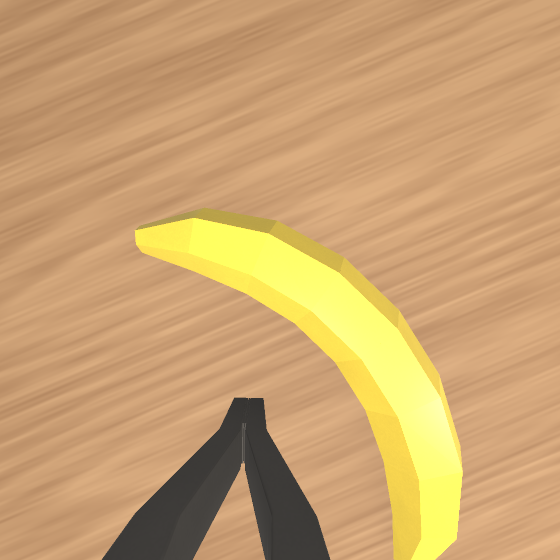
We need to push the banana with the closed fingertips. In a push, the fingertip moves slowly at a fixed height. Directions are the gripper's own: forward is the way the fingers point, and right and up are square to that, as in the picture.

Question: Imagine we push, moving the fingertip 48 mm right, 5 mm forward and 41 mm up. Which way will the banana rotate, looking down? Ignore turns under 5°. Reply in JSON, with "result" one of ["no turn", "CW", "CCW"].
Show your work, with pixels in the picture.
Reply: The push goes from (248, 415) to (368, 316).
In the picture, it goes mostly right.
The center of mass is at (344, 353).
The push's line passes above the center of mass.
Pushing right, above the center of mass, turns it clockwise.
Answer: {"result": "CW"}
